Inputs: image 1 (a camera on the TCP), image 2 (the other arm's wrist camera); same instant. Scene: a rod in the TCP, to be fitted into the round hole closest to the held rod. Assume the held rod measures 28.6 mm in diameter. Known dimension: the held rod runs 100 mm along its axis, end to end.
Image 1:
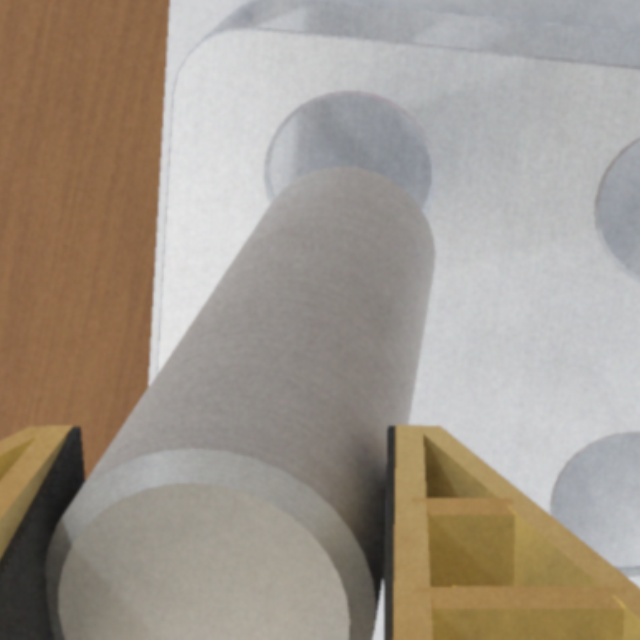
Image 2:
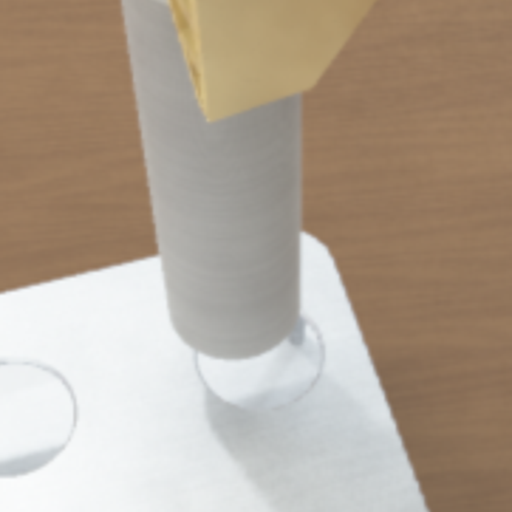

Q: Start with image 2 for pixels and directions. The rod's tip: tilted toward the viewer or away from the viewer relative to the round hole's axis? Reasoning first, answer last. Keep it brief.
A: If it were straight, the rod would be seen about 30° from end-on
It's seen about 34° from end-on
Its tail end leans 34 - 30 = 4° away from the viewer, so its tip points toward the viewer
So: Toward

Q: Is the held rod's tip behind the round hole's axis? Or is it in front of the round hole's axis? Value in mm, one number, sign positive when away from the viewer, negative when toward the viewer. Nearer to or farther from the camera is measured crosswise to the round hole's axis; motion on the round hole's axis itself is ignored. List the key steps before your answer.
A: Image 2: tip at [234, 309], round hole at [259, 351]
Image 1: tip at [346, 250], round hole at [350, 176]
Let g be the gap along the axis, d the offset away from image 2's camera, and s the offset to the right in image 2
s ≈ -5.5 mm
In image 2 it looks 9.1 mm out along the axis: 0.48 g + 0.88 d + 0.02 s = 9.1
In image 1 it looks 1.3 mm across the axis (right is positive): -0.98 d + 0.21 s = 1.3
Solving: g = 23.8 mm, d = -2.5 mm
So: -2.5

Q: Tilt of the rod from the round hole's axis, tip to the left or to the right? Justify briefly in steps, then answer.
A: Tip at [234, 309]
50 mm back along its center line: [223, 155]
If it were straight, that would be at [231, 170]
The difference has a component of 8.1 px to the left
At about 5.49 px/mm, that's 8.1 / 5.49 = 1.5 mm
Its tail end leans asin(1.5 / 50) = 2° that way, so its tip points to the right
So: Right
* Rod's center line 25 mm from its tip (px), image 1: [325, 304]
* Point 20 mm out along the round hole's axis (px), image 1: [345, 206]
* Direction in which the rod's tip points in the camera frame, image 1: [0.09, -0.26, 0.96]
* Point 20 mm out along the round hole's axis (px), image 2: [260, 308]
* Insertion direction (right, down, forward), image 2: [-0.02, 0.47, 0.88]
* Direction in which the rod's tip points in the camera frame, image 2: [0.01, 0.53, 0.85]
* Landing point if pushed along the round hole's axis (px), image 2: [235, 361]
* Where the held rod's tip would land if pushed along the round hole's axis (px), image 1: [352, 209]

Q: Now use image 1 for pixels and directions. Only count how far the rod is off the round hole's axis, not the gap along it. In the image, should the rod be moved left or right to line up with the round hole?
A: Left

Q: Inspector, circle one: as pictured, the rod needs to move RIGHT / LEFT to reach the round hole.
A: Left

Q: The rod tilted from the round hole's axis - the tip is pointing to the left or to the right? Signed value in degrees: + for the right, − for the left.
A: 4
